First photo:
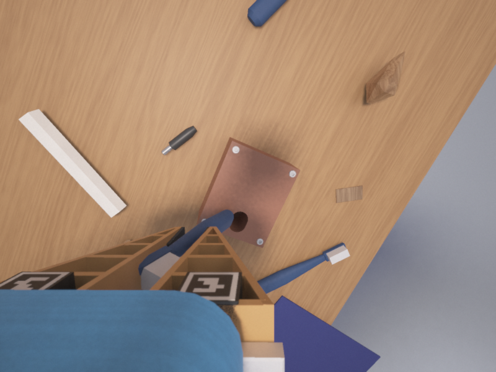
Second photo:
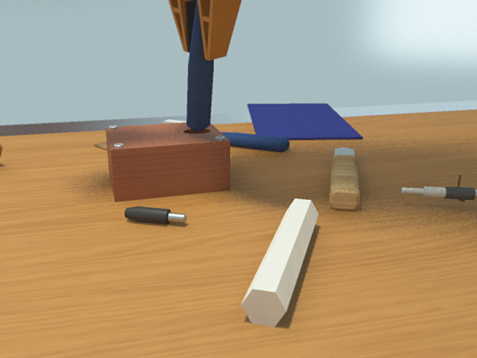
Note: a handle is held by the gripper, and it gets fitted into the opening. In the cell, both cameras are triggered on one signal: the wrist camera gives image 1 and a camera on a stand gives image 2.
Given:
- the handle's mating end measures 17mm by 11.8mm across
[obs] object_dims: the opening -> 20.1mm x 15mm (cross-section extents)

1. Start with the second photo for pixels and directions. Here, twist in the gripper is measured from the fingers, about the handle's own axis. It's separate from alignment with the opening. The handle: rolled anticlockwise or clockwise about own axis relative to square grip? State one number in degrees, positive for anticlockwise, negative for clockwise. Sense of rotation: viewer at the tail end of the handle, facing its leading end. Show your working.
Across its leading end, its midline runs from (191, 128) to (205, 127)
Square in the fingers, that would run from (192, 130) to (203, 125)
So it's rolled about 24° clockwise
=> -24

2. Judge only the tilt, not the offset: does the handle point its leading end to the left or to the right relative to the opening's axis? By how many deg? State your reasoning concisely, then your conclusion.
Leading end at (198, 128)
50 mm back along its center line: (201, 65)
If it were straight, that would be at (196, 55)
The difference has a component of 4.3 px to the right
At about 1.52 px/mm, that's 4.3 / 1.52 = 2.8 mm
Its tail end leans asin(2.8 / 50) = 3° that way, so its leading end points to the left
=> 3 degrees left

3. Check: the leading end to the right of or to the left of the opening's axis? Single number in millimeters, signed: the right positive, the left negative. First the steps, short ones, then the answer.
Leading end at (198, 128), opening at (197, 131)
Gap along the axis ≈ 5.2 mm
Pushed straight in, it lands at (198, 135)
Its miss has a component of 1.2 px to the right
Scale that way ≈ 1.39 px/mm
Offset = 1.2 / 1.39 = 0.9 mm
=> +0.9

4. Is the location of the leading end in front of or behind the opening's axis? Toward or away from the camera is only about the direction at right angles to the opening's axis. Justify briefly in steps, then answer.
The second photo: leading end at (198, 128), opening at (197, 131)
The first photo: leading end at (227, 218), opening at (238, 221)
Let g be the gap along the axis, d the offset away from the second photo's camera, and s the offset to the right in the second photo
s ≈ 0.9 mm
In the second photo it looks 2.2 mm out along the axis: 0.97 g + 0.24 d = 2.2
In the first photo it looks -8.7 mm across the axis (right is positive): 0.69 d - 0.73 s = -8.7
Solving: g = 5.2 mm, d = -11.7 mm
=> In front

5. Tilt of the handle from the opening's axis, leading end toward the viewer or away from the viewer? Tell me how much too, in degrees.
23 degrees away

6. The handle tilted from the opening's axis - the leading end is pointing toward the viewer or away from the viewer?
Away

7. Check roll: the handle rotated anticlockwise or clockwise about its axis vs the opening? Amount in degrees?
2 degrees anticlockwise
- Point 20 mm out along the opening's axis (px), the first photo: (240, 231)
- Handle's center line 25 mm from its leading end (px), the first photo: (217, 224)
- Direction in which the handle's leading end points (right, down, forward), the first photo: [0.24, -0.08, 0.97]
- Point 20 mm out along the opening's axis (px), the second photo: (196, 104)
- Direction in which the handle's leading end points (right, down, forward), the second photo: [-0.09, 0.75, 0.66]
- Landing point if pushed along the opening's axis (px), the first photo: (227, 216)

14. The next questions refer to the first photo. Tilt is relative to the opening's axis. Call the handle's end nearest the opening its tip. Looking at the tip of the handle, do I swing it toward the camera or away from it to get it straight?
Toward

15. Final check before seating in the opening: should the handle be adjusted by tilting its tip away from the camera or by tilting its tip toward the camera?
It should be adjusted by tilting its tip 14° toward the camera.
